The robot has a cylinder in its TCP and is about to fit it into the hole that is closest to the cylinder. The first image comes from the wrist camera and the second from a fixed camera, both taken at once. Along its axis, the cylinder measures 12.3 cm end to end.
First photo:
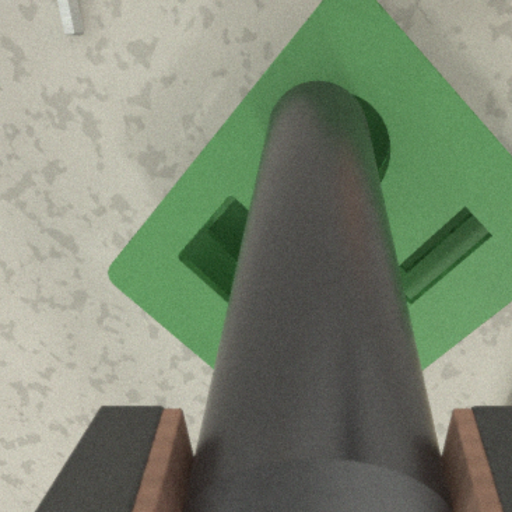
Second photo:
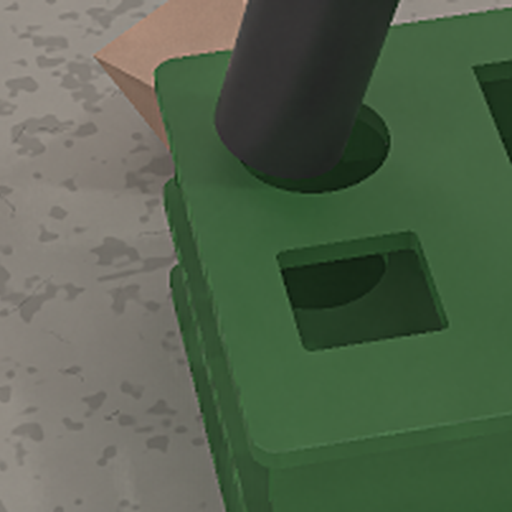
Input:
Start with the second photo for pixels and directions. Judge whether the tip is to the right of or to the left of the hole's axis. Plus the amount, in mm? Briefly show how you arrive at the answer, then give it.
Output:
Tip at (280, 129), hole at (313, 141)
Gap along the axis ≈ 4.1 mm
Pushed straight in, it lands at (280, 144)
Its miss has a component of 32.8 px to the left
Scale that way ≈ 4.7 px/mm
Offset = 32.8 / 4.7 = 7.0 mm
Answer: Left, 7.0 mm
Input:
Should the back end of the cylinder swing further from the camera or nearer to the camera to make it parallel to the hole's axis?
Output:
Further
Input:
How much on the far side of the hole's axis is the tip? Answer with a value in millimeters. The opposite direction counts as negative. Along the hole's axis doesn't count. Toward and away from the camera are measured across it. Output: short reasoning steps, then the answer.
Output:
Tip at (280, 129), hole at (313, 141)
Gap along the axis ≈ 4.1 mm
Pushed straight in, it lands at (280, 144)
Its miss has a component of 2.4 px nearer to the camera
Scale that way ≈ 3.09 px/mm
Offset = 2.4 / 3.09 = 0.8 mm
Answer: -0.8
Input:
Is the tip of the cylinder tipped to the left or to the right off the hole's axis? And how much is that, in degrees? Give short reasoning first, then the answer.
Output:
Tip at (280, 129)
30 mm back along its center line: (317, 17)
If it were straight, that would be at (277, 8)
The difference has a component of 40.1 px to the right
At about 4.99 px/mm, that's 40.1 / 4.99 = 8.0 mm
Its back end leans asin(8.0 / 30) = 15° that way, so its tip points to the left
Answer: Left, 15°
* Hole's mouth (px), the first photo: (334, 152)
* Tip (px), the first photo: (317, 134)
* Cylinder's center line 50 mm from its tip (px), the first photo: (317, 216)
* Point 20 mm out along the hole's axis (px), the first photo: (328, 160)
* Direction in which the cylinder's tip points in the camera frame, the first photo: [0.00, -0.64, 0.77]
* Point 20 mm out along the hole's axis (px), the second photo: (312, 63)
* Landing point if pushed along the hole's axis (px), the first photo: (319, 133)
